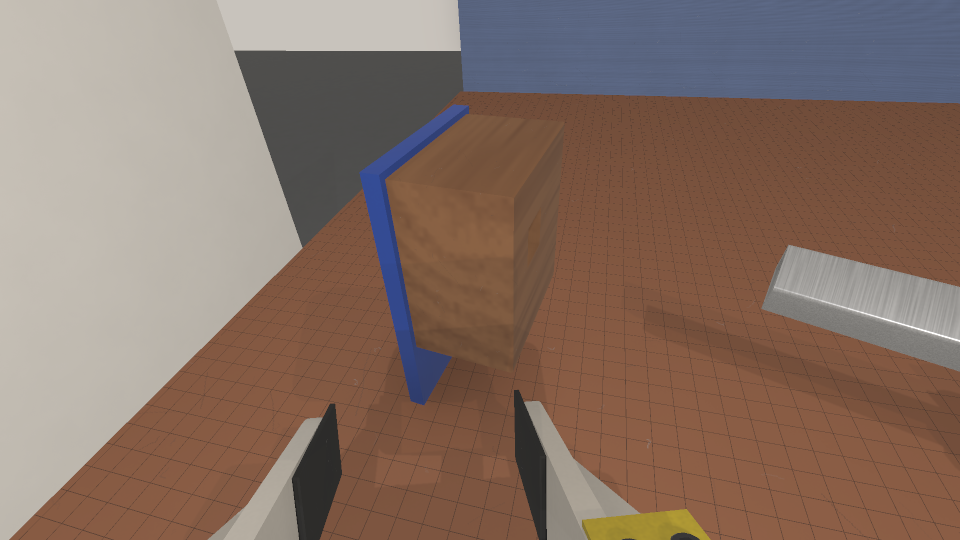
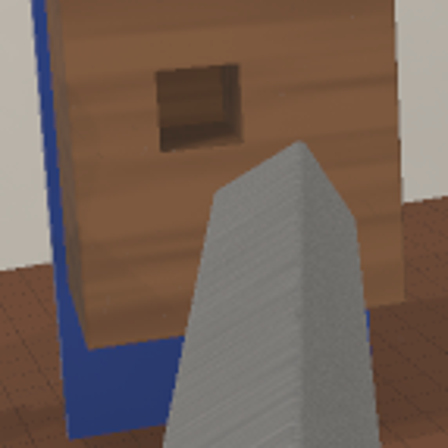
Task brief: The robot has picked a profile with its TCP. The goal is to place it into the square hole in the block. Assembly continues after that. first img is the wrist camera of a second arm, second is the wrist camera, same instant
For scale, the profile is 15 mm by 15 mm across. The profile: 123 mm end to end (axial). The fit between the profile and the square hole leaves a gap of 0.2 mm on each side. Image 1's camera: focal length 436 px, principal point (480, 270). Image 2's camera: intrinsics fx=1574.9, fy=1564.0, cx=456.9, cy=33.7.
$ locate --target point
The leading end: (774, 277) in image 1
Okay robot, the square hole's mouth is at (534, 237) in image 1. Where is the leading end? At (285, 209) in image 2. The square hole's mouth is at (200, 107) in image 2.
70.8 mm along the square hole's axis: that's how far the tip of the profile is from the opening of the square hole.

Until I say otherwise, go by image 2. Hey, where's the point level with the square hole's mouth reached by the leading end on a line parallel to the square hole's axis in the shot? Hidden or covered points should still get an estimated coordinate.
(199, 107)
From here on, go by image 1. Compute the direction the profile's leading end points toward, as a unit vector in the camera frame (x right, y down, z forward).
[-0.82, -0.31, 0.48]
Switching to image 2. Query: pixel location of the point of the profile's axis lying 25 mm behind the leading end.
(282, 266)
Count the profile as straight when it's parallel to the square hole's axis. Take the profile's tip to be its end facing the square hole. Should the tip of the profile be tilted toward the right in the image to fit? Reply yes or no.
no
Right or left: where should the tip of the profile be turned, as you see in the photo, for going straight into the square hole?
left
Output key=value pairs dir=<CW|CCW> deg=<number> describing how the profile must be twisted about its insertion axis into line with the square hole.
dir=CW deg=29
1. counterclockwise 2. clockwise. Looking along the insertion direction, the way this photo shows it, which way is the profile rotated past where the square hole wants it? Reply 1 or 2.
1
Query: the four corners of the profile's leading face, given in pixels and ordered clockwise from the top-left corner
(210, 194), (301, 138), (358, 224), (268, 279)
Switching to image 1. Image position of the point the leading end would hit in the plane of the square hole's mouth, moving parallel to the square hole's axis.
(534, 237)
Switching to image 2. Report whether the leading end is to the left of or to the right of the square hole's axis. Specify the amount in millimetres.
left, 0.1 mm
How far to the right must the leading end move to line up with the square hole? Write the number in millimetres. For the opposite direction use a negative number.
0.1
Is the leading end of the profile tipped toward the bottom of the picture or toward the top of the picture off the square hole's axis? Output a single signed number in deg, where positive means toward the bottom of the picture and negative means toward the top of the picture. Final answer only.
0
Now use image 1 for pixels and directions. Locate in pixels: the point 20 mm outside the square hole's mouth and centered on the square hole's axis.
(594, 247)
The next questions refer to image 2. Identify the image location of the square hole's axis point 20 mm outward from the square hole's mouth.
(220, 131)
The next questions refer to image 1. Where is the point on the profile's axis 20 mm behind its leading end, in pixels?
(861, 302)
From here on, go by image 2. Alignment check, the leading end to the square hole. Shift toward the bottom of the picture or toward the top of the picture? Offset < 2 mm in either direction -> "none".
none
